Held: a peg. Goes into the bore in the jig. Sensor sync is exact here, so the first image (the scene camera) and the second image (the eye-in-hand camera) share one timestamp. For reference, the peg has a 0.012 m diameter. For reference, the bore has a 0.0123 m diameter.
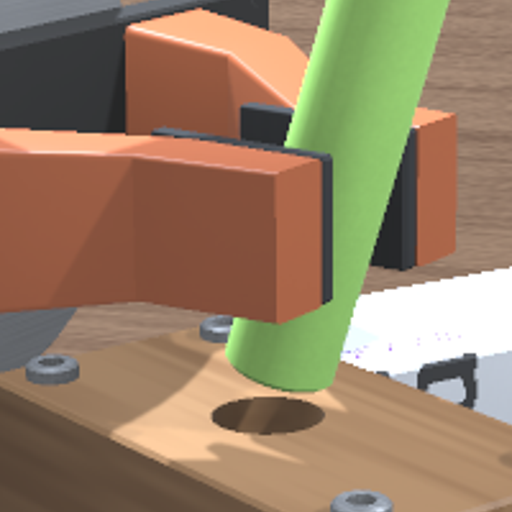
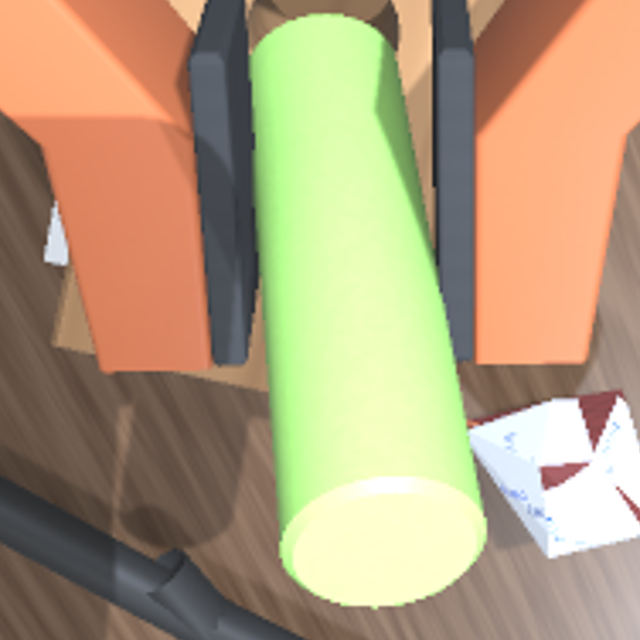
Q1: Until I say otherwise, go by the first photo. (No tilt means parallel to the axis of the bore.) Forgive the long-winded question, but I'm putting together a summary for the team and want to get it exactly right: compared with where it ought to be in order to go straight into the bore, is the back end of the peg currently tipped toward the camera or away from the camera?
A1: Toward
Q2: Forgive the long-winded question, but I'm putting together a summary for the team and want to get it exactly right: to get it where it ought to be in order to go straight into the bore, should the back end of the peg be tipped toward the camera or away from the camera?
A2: Away
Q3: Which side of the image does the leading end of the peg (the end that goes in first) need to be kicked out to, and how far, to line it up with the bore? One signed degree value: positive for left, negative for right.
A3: -16°
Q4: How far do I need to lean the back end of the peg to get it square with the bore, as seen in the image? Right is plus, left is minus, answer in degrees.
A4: -16°
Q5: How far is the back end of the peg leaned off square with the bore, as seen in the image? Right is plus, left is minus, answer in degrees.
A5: 16°
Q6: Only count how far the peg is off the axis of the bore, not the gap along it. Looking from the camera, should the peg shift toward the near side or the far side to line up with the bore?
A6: Far side
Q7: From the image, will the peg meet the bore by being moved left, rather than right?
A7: Yes
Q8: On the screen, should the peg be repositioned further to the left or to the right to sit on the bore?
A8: It should be repositioned further to the left.
